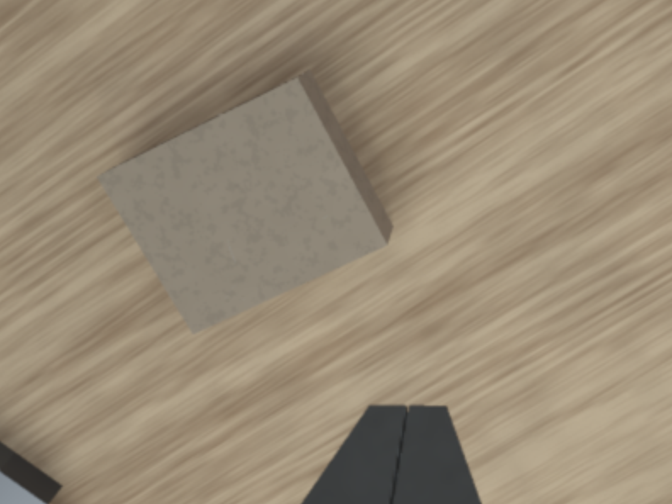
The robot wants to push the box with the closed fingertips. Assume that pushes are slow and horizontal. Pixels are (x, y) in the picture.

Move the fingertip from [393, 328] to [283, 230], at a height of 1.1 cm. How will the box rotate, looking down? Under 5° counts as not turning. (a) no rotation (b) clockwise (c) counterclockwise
a
